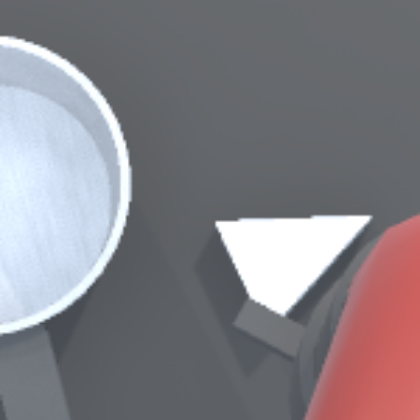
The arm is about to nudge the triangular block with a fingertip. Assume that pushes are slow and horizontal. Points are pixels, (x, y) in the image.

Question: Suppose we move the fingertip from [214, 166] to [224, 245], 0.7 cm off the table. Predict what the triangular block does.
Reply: It slides, and turns counterclockwise by about 20° (seen from above).

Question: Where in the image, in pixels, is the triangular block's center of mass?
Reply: [284, 258]
